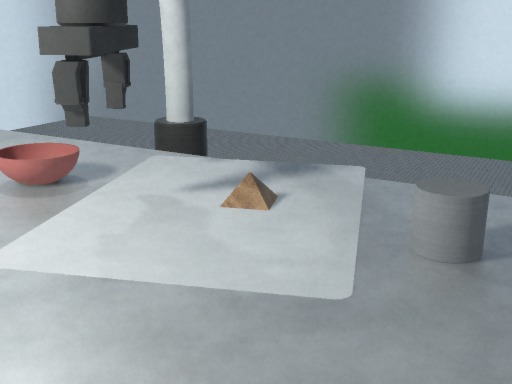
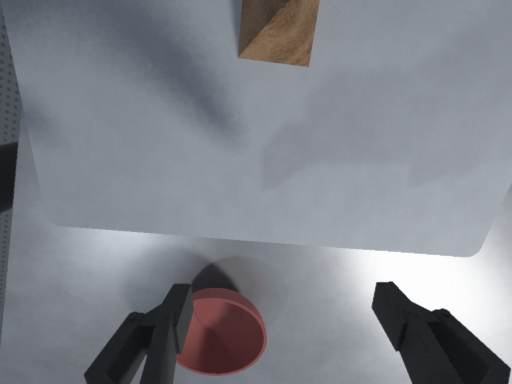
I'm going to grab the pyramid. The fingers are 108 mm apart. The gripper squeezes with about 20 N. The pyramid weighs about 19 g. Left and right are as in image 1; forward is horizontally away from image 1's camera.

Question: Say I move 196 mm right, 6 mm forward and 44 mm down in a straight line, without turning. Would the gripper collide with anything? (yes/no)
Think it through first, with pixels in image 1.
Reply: Path of the gripper's tip: (98, 116) to (283, 156)
Height above the table: 88 mm to 44 mm
Nothing is in the way.
Answer: no
